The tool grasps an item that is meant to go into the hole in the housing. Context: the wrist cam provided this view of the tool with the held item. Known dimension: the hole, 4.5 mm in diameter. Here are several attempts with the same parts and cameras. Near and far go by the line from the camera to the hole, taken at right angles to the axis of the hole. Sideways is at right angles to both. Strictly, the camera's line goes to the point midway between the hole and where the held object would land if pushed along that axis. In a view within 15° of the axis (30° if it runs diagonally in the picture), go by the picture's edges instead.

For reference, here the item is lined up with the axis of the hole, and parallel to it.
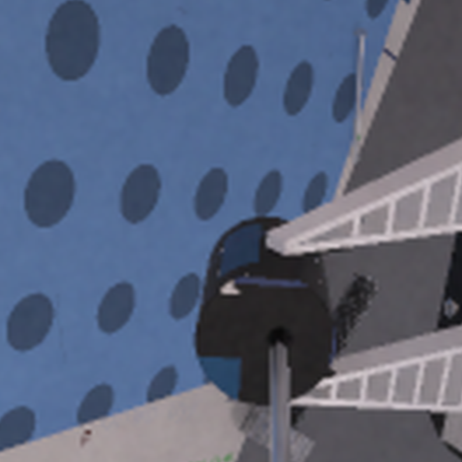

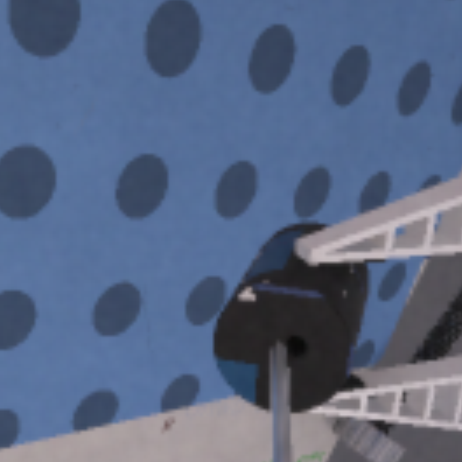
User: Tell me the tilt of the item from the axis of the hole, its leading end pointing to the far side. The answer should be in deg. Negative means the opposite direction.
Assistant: 4.0

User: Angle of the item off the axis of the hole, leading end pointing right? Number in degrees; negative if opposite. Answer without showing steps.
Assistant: -9.9

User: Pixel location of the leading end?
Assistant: (279, 341)

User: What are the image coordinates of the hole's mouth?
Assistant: (295, 347)

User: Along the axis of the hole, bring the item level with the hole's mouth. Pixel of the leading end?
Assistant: (279, 341)

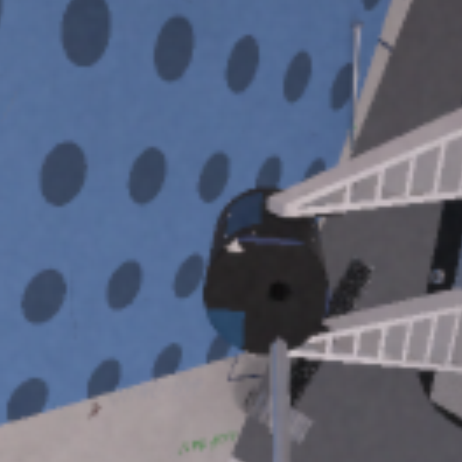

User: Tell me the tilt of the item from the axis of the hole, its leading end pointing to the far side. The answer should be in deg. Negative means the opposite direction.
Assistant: -0.7

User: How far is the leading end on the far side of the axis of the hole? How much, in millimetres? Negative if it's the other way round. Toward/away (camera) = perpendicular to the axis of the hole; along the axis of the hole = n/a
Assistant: 0.0

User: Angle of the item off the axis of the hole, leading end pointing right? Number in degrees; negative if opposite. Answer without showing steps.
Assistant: 0.1

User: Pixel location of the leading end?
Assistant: (279, 337)

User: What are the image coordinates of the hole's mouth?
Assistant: (278, 293)

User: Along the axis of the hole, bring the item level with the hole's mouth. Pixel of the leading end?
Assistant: (278, 293)

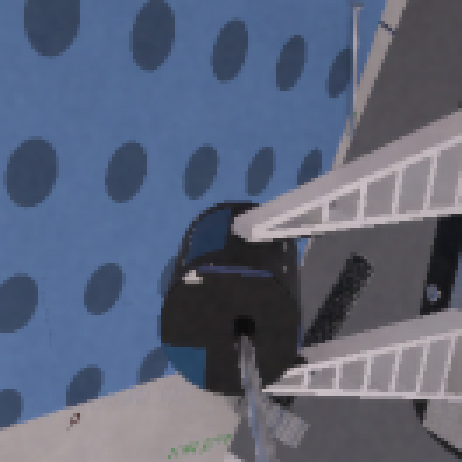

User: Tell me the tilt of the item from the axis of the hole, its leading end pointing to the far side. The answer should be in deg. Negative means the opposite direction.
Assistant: 0.7

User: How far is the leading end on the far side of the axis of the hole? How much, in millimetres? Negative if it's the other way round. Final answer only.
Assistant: 1.4

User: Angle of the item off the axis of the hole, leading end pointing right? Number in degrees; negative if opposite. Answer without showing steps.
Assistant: -6.9

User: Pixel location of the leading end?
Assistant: (242, 335)

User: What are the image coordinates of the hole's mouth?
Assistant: (244, 327)

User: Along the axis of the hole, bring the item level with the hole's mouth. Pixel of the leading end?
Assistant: (242, 334)

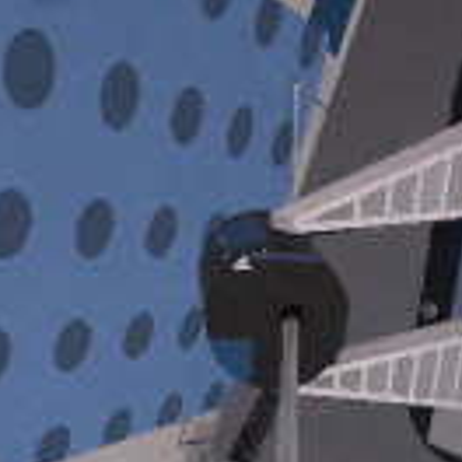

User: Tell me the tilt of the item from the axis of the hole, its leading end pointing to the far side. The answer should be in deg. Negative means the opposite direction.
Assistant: -6.2

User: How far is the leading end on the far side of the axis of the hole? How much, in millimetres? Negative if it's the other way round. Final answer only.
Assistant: -0.4

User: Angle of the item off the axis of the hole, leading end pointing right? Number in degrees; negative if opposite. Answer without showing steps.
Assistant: 12.0

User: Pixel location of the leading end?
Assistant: (290, 315)

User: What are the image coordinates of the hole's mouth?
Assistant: (292, 316)

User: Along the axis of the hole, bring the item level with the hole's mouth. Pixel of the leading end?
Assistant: (290, 315)
